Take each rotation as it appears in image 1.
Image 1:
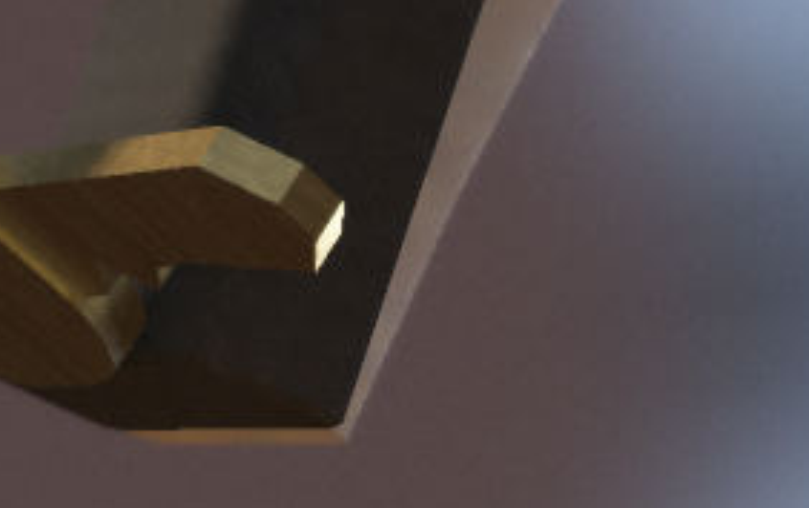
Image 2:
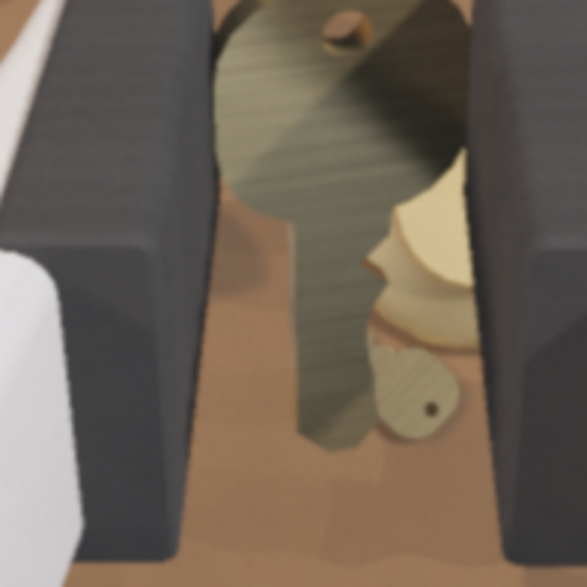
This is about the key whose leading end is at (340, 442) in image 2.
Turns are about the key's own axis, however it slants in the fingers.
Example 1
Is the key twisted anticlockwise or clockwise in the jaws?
Clockwise
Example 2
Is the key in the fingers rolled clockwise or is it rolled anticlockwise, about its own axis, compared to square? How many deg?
Clockwise, 15°
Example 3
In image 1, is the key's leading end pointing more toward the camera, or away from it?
Toward
